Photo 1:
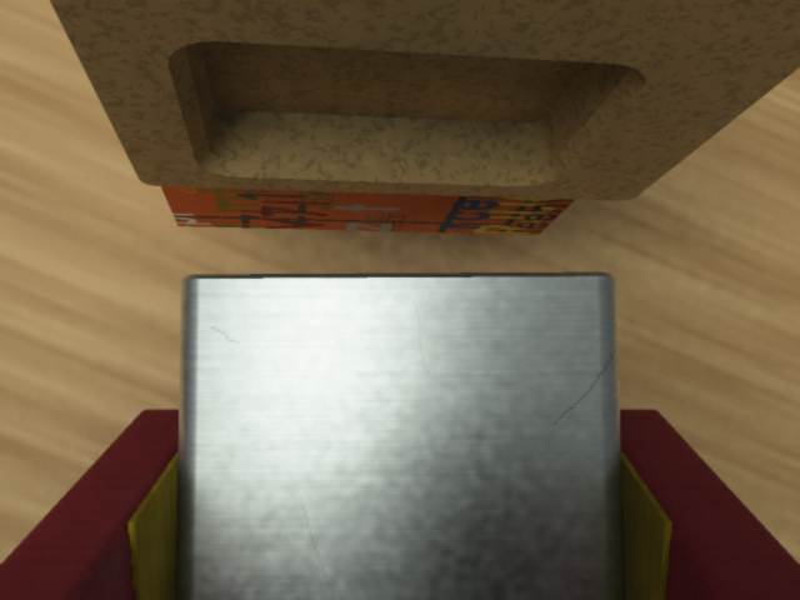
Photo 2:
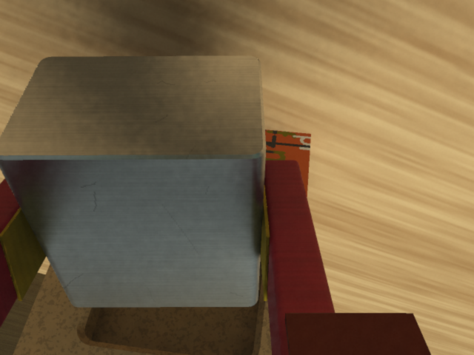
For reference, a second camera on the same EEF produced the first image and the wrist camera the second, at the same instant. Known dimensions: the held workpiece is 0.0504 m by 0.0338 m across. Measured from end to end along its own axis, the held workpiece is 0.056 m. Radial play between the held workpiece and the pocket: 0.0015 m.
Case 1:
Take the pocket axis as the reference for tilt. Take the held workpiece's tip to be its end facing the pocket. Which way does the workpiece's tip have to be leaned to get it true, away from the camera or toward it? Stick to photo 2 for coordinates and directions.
Away
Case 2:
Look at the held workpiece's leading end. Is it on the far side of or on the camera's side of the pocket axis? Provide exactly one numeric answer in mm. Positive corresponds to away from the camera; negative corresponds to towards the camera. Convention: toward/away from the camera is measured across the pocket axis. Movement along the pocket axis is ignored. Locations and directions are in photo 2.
2.0
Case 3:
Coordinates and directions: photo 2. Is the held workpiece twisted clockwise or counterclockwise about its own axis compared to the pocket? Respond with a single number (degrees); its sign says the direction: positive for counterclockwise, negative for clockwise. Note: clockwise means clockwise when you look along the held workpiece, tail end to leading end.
8
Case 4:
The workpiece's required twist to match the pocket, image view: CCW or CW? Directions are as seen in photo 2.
CW
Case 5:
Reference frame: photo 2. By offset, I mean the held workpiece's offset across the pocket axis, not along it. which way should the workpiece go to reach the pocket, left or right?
left
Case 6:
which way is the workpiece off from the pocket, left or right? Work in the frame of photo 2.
right
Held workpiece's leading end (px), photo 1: x=398, y=287
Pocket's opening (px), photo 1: x=398, y=129
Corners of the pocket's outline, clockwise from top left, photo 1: x=180, y=48, x=641, y=73, x=544, y=183, x=211, y=171
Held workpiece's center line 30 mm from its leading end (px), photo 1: x=400, y=515
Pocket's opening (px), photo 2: x=177, y=291
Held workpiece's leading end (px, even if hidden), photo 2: x=169, y=254
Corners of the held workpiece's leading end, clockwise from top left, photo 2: x=96, y=211, x=253, y=211, x=256, y=305, x=71, y=306
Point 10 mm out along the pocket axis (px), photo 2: x=173, y=279
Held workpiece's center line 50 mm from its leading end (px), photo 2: x=144, y=121
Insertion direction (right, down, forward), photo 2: [0.02, 0.59, 0.81]
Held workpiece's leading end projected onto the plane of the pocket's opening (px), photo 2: x=178, y=285
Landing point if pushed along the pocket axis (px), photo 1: x=396, y=136
